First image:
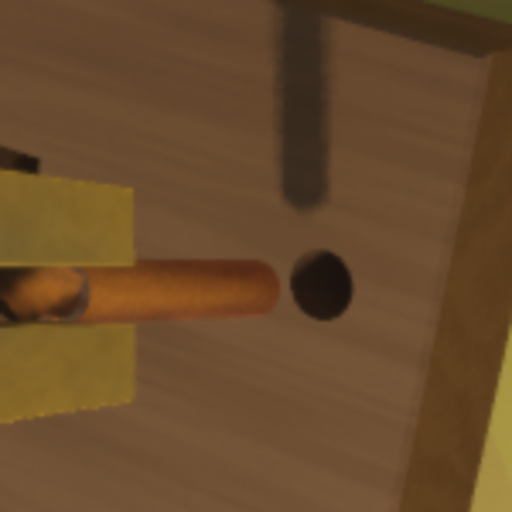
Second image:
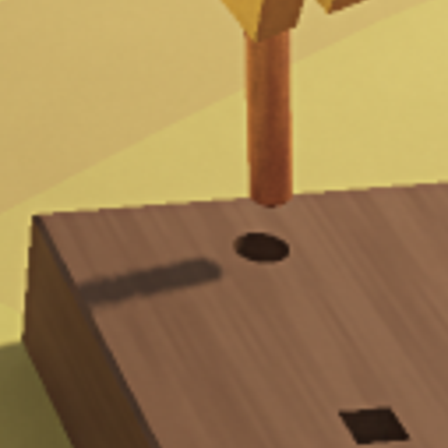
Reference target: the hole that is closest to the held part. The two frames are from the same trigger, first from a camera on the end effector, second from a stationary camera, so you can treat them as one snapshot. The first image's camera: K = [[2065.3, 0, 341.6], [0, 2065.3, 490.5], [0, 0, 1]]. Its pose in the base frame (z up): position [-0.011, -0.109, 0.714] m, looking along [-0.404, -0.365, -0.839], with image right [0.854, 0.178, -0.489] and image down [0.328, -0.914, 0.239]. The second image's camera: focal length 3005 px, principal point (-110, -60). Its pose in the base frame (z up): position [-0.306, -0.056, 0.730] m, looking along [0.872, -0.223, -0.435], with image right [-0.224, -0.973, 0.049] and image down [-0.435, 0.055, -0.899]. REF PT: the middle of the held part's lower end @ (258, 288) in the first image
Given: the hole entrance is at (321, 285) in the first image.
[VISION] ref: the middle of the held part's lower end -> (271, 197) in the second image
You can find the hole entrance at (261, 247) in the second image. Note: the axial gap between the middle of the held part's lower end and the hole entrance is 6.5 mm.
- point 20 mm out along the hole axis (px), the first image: (171, 332)
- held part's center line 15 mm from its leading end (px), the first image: (138, 290)
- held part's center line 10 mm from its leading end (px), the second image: (268, 107)
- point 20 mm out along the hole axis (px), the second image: (283, 60)
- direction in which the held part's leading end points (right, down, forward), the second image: [0.08, 0.86, 0.50]
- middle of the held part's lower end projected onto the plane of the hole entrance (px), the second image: (263, 257)
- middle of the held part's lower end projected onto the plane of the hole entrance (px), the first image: (303, 274)
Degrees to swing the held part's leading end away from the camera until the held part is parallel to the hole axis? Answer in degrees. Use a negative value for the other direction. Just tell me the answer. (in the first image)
-2.4
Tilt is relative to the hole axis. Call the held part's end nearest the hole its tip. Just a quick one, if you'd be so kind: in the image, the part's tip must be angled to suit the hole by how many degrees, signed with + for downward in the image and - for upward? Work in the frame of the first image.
-8.2°
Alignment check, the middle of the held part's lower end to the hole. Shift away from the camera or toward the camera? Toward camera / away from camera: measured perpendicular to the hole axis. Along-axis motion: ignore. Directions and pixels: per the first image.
toward
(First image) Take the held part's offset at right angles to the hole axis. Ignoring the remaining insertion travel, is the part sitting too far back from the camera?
Yes.
